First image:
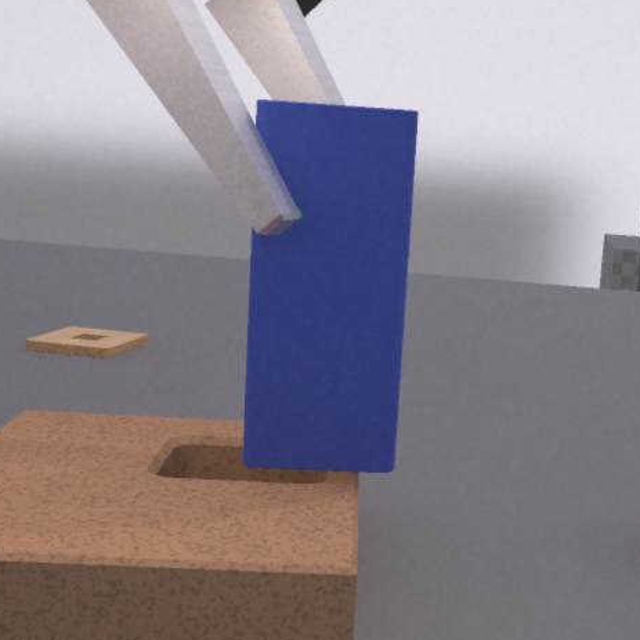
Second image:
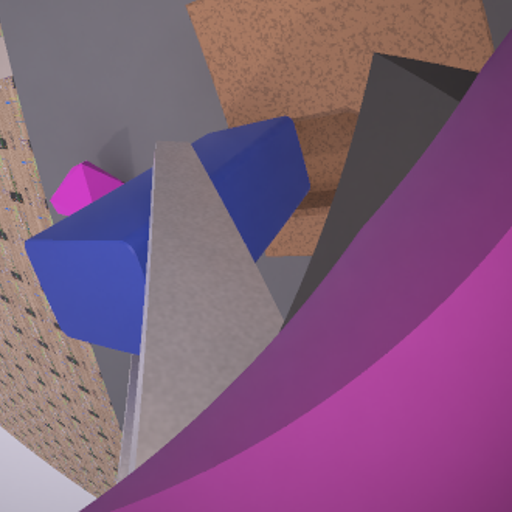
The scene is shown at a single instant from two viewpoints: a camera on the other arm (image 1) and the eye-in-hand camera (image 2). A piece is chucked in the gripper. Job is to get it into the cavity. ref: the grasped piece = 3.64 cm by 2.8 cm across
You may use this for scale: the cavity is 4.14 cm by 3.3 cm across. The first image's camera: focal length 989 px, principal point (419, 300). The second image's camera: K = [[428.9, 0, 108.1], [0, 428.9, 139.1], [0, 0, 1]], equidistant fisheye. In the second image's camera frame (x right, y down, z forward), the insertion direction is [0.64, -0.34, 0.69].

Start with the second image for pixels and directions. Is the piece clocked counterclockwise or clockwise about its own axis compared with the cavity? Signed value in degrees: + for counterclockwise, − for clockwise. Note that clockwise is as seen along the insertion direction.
1

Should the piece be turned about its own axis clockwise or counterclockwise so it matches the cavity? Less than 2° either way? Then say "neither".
neither

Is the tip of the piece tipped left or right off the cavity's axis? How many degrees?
1° right

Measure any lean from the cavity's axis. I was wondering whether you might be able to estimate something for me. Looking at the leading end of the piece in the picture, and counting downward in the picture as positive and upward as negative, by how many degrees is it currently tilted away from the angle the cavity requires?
+2°

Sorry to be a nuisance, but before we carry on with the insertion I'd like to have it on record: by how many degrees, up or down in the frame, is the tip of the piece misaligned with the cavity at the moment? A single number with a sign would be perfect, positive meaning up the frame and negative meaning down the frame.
-2°

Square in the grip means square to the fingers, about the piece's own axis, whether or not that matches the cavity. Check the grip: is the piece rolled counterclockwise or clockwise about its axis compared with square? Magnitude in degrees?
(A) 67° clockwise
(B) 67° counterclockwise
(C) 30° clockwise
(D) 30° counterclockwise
D
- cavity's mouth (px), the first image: (246, 457)
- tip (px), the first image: (320, 451)
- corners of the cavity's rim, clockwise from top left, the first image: (177, 436), (329, 443), (324, 482), (151, 474)
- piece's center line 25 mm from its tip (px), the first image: (325, 354)
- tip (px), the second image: (256, 162)
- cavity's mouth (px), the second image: (312, 167)
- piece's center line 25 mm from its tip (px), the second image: (224, 189)
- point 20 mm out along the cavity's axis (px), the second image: (295, 192)
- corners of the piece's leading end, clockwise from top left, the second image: (202, 134), (291, 113), (312, 192), (224, 202)
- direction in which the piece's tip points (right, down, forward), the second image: [0.66, -0.30, 0.69]
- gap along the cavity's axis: 4.6 mm
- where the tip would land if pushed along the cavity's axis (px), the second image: (260, 157)
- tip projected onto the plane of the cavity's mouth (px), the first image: (319, 469)

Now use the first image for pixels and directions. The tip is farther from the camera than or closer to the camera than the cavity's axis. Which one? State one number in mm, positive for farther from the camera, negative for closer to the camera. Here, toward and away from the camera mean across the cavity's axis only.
-7.9

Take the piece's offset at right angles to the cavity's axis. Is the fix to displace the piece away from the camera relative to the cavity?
Yes
